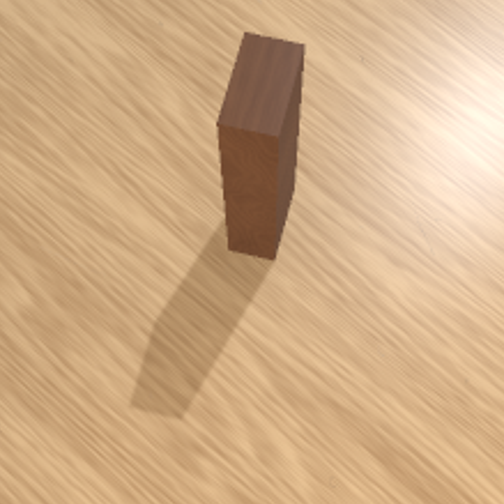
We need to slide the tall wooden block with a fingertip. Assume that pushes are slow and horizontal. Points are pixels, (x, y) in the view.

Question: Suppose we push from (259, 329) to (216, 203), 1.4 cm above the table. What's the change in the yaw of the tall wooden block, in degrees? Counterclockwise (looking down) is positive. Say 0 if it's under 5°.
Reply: -37
